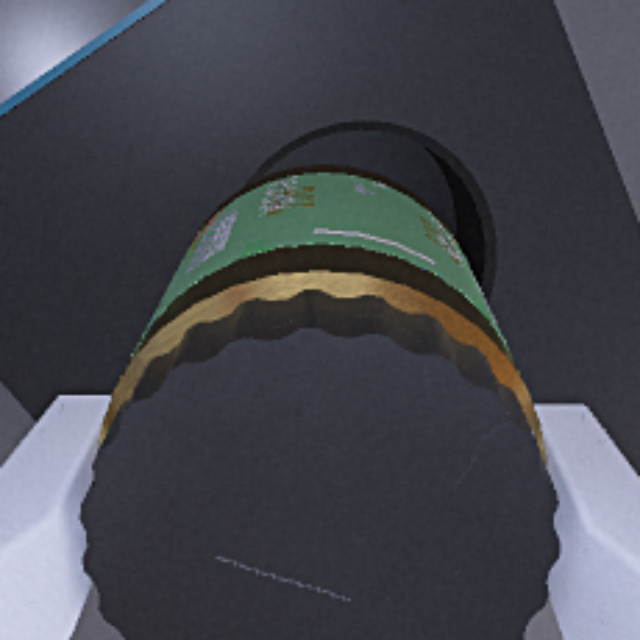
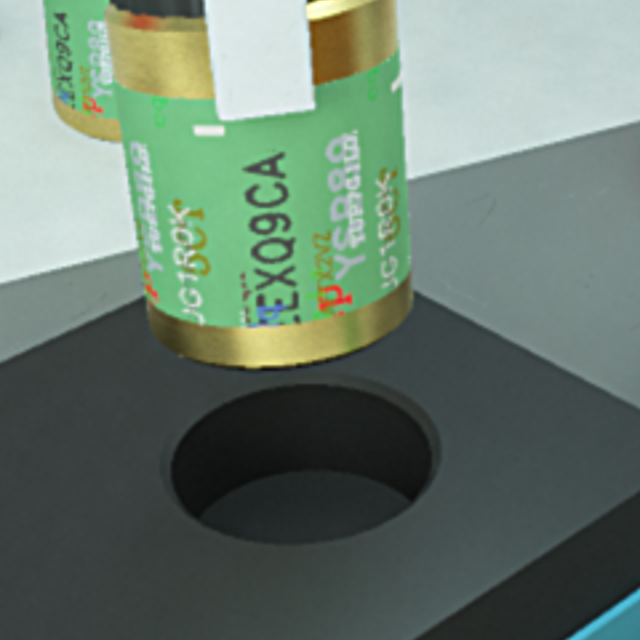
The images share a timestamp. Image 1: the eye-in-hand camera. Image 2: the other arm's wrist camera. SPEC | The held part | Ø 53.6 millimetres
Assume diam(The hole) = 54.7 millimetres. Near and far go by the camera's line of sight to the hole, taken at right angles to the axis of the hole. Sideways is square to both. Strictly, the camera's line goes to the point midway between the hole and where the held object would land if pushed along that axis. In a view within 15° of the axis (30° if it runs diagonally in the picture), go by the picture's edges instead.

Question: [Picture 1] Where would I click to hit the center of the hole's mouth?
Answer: [360, 271]

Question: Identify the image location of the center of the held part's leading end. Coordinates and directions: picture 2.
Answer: [281, 315]

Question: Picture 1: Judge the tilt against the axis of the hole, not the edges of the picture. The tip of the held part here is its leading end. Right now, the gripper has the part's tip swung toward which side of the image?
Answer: Right

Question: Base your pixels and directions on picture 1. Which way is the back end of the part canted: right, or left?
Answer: It's canted left.

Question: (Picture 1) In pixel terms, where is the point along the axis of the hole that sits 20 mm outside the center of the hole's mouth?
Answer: [377, 301]

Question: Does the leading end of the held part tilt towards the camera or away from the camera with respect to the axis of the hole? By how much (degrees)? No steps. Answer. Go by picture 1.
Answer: 3.5 deg away

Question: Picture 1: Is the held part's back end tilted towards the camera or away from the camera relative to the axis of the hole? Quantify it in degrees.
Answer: 3.5 deg towards

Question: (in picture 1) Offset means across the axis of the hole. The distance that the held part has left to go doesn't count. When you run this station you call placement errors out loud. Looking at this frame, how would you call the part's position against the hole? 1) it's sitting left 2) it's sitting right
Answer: 1

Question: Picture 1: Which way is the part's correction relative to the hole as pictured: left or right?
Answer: Right

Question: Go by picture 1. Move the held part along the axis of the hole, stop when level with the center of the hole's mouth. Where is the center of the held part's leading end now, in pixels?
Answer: [308, 274]

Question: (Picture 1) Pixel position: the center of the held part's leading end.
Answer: [325, 316]

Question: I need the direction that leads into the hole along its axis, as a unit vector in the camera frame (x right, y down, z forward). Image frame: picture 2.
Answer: [0.10, 0.81, 0.57]

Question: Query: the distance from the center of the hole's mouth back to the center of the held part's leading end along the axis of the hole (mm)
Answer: 26.9

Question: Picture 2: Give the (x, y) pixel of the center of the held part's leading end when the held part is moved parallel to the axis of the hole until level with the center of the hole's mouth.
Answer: [290, 421]

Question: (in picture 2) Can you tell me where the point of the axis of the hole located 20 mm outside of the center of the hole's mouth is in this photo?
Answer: [292, 372]

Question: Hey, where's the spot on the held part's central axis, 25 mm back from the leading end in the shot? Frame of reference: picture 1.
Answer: [324, 368]

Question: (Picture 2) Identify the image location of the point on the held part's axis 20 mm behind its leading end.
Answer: [271, 223]

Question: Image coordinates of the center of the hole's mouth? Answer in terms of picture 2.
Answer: [299, 451]
